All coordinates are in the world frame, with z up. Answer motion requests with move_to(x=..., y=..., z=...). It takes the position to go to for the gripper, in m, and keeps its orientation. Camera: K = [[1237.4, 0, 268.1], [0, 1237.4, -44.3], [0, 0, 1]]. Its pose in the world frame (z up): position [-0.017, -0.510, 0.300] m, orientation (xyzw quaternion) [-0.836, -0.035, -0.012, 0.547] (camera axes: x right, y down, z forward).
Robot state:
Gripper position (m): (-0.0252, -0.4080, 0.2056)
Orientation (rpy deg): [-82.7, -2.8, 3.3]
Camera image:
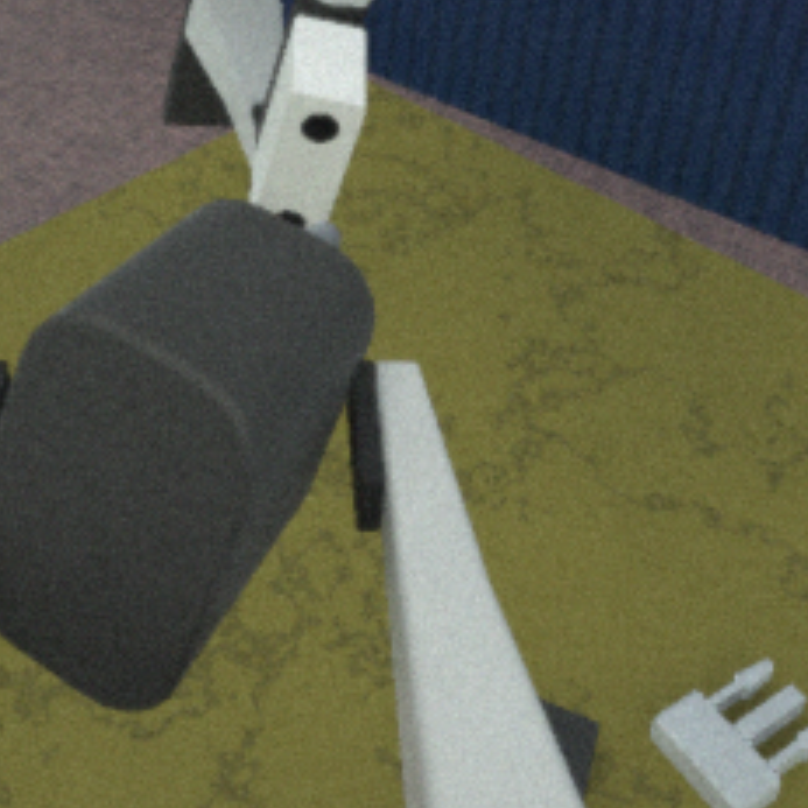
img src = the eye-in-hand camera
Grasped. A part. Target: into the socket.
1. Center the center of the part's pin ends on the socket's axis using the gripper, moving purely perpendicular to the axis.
move_to(x=-0.0254, y=-0.4076, z=0.2031)

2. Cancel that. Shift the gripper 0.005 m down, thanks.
move_to(x=-0.0252, y=-0.4080, z=0.2006)
